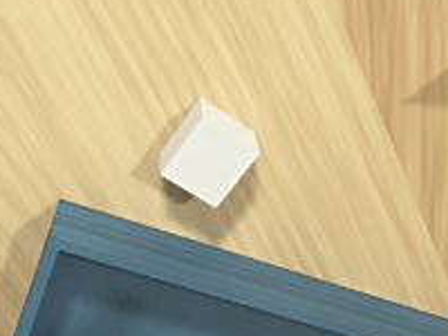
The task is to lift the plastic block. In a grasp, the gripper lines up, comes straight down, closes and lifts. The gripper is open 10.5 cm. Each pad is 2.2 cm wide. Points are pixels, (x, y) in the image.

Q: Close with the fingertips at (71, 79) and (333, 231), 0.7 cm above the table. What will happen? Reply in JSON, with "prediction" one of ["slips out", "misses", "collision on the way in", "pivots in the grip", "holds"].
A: {"prediction": "holds"}
